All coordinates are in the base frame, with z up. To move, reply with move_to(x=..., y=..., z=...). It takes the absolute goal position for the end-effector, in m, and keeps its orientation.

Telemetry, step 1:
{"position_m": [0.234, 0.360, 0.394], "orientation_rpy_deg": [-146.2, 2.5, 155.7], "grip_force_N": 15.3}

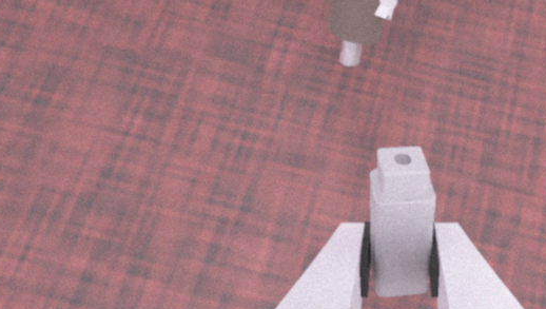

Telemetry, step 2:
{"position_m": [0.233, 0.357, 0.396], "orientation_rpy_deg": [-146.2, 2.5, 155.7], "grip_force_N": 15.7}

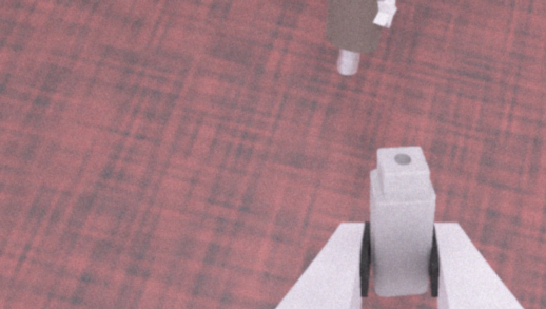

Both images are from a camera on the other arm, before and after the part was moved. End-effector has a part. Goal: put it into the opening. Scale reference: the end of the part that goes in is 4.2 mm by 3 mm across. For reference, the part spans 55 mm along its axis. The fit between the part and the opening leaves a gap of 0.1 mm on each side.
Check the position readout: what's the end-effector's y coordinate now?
0.357 m

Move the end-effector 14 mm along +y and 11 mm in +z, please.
move_to(x=0.233, y=0.371, z=0.407)
